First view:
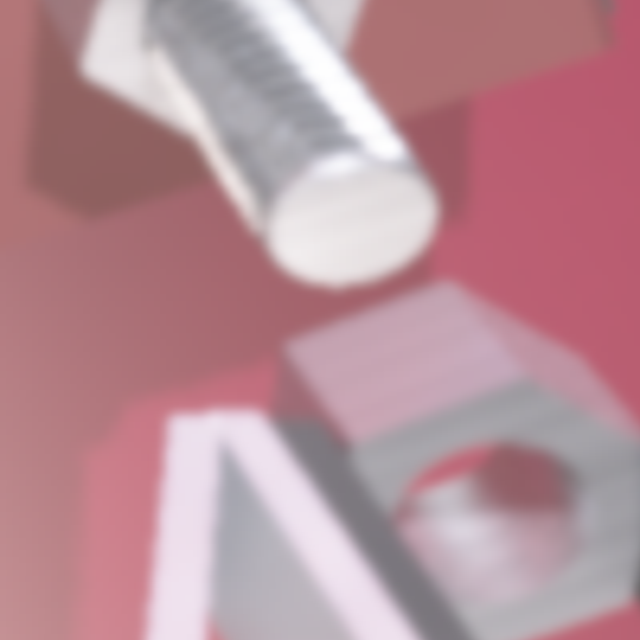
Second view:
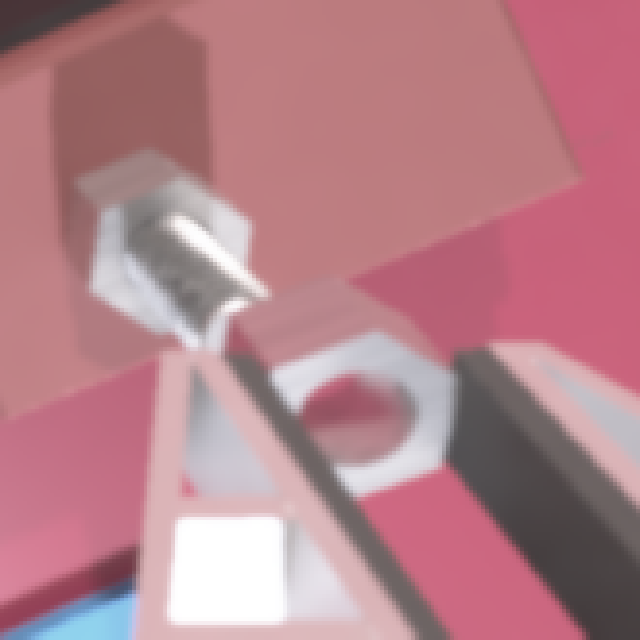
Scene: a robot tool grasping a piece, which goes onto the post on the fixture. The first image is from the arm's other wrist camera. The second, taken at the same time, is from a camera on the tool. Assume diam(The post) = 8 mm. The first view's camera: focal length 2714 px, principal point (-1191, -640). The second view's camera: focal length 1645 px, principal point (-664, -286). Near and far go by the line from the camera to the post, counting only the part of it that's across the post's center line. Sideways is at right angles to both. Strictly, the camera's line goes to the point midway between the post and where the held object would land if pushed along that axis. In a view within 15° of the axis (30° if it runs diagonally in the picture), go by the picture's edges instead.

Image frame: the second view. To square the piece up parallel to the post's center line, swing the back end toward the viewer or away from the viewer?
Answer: Toward

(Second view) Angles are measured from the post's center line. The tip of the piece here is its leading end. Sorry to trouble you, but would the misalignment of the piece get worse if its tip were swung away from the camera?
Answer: No

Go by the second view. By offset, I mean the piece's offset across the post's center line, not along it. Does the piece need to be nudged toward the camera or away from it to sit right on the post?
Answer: Away from it

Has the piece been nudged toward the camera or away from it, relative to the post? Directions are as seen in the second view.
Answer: Toward it

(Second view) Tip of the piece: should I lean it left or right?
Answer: Left.

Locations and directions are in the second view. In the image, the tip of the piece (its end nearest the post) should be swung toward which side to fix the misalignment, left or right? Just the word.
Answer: left
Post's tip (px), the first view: (352, 225)
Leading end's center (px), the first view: (412, 416)
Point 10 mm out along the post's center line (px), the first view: (456, 390)
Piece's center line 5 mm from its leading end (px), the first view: (470, 494)
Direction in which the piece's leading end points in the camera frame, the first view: [0.06, -0.30, 0.95]
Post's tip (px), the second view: (251, 345)
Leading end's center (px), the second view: (307, 354)
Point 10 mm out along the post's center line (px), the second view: (317, 419)
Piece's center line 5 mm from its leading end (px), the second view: (343, 401)
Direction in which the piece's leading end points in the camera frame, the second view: [0.06, -0.30, 0.95]
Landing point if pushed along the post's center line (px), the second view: (255, 300)
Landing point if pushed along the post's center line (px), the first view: (333, 286)
